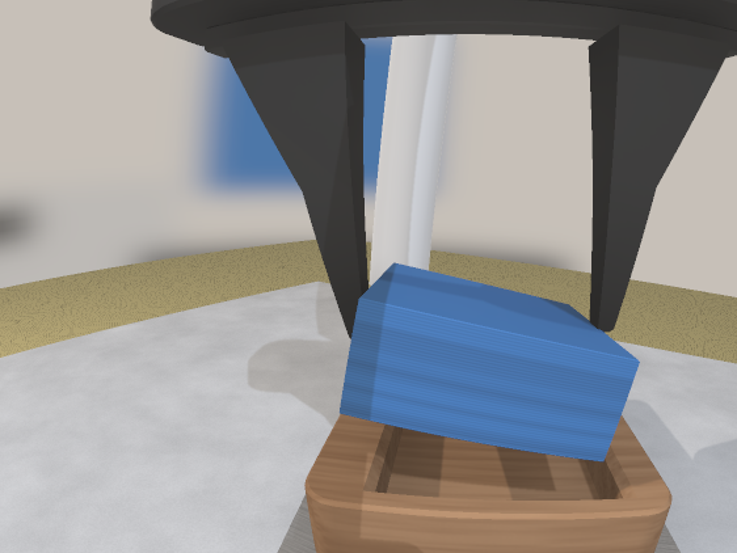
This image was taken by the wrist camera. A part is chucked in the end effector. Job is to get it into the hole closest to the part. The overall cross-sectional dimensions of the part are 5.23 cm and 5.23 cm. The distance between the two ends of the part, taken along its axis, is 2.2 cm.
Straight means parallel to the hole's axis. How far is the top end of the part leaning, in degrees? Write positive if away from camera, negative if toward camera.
+4°
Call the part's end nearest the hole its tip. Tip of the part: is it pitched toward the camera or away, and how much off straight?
Toward, 4°
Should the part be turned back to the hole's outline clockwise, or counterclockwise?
clockwise
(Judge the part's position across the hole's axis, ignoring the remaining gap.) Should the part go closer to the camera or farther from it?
Farther
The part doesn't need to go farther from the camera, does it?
Yes, it does.
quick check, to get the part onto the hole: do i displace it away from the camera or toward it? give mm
away from the camera, 2.4 mm
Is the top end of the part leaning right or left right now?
Right
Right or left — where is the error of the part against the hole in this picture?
Left
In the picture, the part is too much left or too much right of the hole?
Too much left
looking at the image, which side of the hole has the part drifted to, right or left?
left
